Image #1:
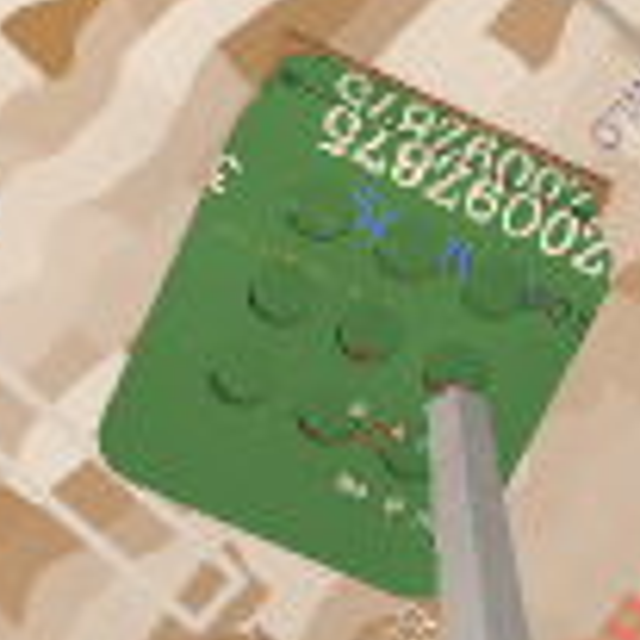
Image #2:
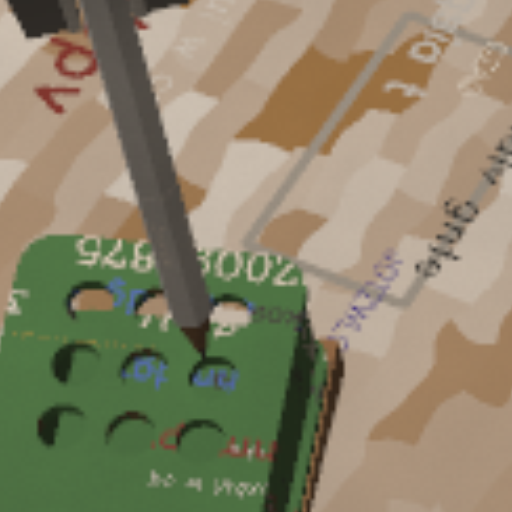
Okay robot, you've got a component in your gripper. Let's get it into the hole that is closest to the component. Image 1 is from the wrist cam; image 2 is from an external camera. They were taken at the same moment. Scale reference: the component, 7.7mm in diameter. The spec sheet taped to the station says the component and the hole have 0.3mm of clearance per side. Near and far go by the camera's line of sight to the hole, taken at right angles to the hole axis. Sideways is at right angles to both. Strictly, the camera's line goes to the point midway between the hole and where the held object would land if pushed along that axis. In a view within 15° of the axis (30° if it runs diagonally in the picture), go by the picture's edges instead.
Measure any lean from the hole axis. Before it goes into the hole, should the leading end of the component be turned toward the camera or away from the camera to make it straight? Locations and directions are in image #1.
toward
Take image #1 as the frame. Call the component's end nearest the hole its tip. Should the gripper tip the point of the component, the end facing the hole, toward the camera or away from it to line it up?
Toward the camera
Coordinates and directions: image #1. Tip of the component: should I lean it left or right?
Right.
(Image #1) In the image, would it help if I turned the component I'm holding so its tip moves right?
Yes
